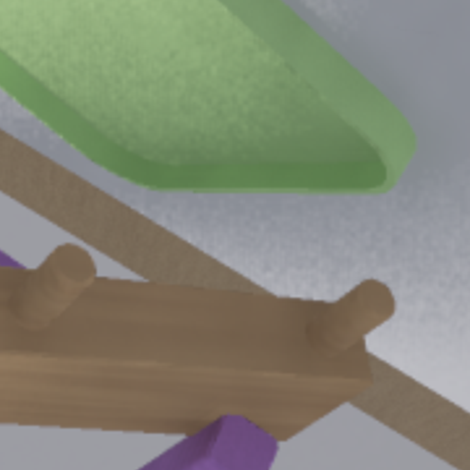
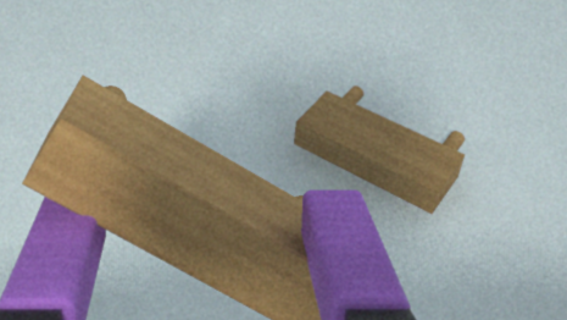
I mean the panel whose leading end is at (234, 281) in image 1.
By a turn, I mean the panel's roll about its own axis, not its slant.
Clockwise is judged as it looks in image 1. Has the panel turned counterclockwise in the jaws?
Yes

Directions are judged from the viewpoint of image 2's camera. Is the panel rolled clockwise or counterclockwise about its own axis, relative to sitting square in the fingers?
Clockwise
